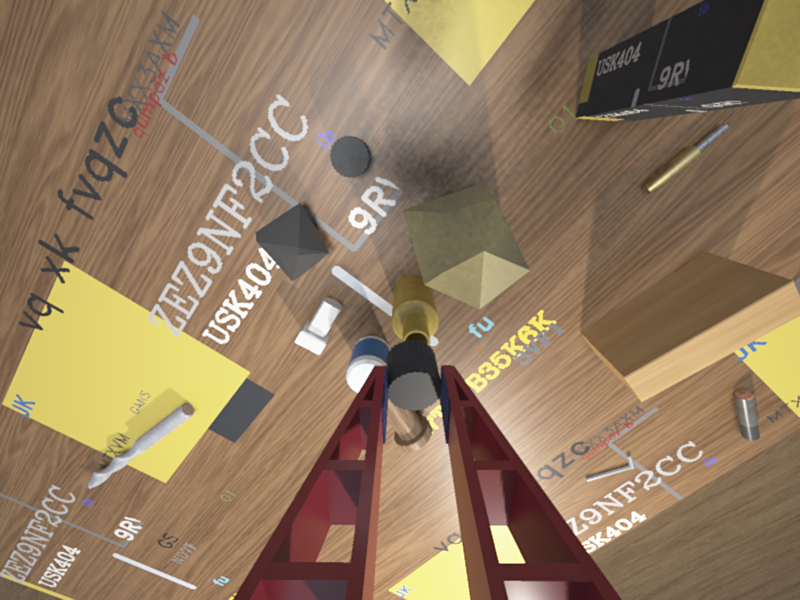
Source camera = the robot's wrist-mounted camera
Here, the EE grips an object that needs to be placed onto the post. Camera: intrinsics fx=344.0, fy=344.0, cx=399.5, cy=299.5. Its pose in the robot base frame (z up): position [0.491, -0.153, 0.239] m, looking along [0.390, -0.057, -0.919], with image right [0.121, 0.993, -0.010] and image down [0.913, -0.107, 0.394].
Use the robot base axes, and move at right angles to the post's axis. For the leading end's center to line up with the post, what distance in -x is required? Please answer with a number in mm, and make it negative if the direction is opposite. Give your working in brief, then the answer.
Move right ≈ 2.9 mm, along [0.06, 1.00, 0.00]
Move away from the camera ≈ 7.7 mm, along [1.00, -0.06, 0.00]
x: 2.9 × 0.06 + 7.7 × 1.0 = 7.9 mm
Final answer: -7.9
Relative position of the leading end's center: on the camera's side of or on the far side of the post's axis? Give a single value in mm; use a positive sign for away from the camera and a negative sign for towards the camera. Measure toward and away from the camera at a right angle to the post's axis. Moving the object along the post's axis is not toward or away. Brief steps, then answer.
Leading end at (410,359), post at (416,342)
Gap along the axis ≈ 26.3 mm
Pushed straight on, it lands at (409,329)
Its miss has a component of 13.9 px towards the camera
Scale that way ≈ 1.8 px/mm
Offset = 13.9 / 1.8 = 7.7 mm
Final answer: -7.7
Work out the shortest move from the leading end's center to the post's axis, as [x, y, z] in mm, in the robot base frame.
[7.9, 2.4, 0.0]
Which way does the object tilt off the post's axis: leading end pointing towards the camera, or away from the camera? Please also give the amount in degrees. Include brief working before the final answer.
If it were straight, the object would be seen about 33° from end-on
It's seen about 43° from end-on
Its tail end leans 43 - 33 = 10° away from the camera, so its leading end points towards the camera
Final answer: Towards, 10°
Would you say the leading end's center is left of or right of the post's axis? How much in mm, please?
Left, 2.9 mm
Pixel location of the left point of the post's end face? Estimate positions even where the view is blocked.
(402,343)
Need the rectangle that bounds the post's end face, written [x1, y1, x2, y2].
[402, 330, 430, 354]
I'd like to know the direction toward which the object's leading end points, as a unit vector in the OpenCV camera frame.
[-0.06, -0.54, 0.84]
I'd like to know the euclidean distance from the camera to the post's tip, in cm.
17.1 cm
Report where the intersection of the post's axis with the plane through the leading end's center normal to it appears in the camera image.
(418,374)
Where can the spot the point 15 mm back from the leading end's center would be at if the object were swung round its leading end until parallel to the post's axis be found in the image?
(411,381)
